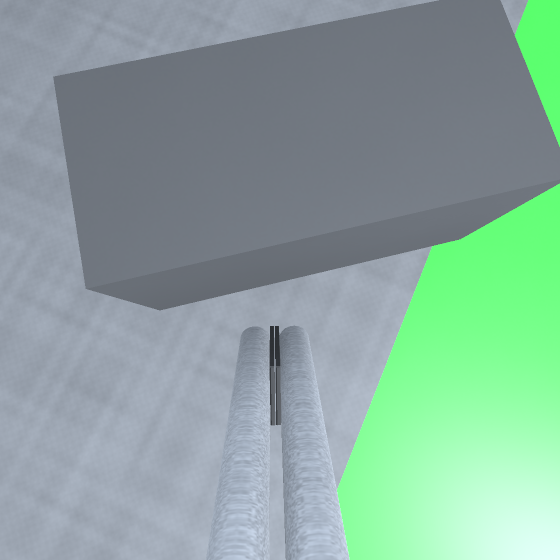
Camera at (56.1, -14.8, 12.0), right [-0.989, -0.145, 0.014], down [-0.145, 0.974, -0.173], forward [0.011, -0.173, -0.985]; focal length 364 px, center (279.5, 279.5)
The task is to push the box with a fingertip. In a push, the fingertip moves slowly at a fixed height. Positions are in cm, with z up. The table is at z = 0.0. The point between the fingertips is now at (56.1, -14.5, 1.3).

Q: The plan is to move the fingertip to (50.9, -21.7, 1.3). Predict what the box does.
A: It slides, and turns counterclockwise by about 25° (seen from above).

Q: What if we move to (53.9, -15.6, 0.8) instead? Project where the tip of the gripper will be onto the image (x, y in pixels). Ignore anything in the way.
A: (352, 327)
